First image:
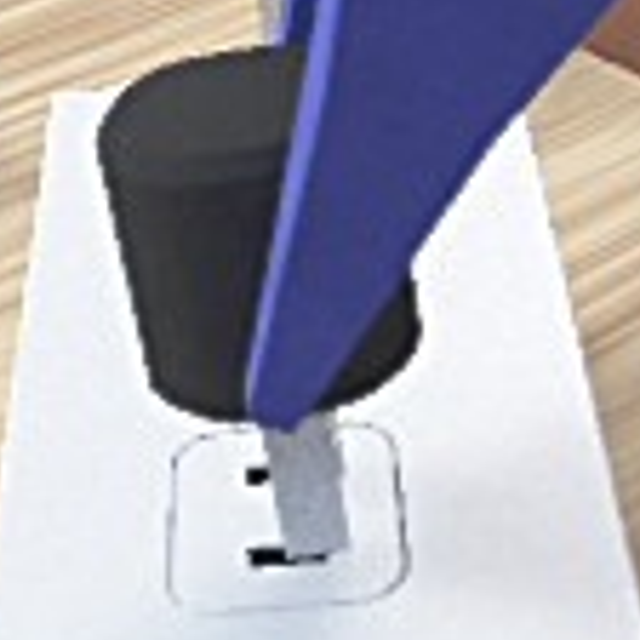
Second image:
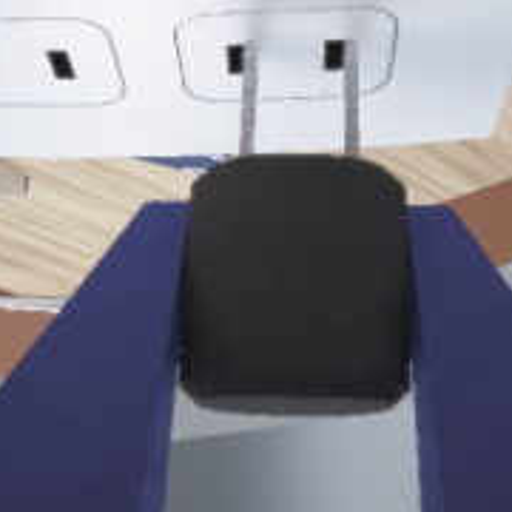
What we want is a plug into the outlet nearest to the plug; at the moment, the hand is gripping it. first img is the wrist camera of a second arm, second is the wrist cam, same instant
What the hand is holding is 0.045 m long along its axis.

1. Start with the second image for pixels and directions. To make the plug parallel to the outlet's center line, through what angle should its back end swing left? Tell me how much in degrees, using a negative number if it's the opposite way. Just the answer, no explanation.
-4

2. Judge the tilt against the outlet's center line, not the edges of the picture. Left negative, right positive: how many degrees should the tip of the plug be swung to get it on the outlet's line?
-4°

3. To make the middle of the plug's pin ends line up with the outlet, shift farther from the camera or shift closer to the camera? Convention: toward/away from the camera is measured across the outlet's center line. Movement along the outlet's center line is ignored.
farther

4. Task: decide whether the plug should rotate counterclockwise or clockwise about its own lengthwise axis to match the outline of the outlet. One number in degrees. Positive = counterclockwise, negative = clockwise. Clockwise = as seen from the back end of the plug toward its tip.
0

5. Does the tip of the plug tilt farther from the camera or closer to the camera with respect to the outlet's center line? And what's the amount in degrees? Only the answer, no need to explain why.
closer, 5°

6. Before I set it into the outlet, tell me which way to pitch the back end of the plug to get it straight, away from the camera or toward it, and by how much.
Toward the camera by 5°

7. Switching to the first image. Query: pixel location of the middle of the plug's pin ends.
(317, 514)

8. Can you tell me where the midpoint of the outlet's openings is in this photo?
(286, 512)

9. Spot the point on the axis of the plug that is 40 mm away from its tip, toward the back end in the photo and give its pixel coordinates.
(248, 150)

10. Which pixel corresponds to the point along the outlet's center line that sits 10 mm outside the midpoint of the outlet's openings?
(279, 432)

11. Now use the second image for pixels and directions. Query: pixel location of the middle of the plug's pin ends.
(300, 51)

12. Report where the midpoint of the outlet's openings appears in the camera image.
(286, 58)

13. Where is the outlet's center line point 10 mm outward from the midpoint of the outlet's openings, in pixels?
(291, 125)

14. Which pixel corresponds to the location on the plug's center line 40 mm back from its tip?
(295, 362)

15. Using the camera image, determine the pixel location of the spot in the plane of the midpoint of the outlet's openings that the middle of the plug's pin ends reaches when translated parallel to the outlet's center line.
(300, 45)

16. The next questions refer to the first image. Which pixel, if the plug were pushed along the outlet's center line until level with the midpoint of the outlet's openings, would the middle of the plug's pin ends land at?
(318, 521)
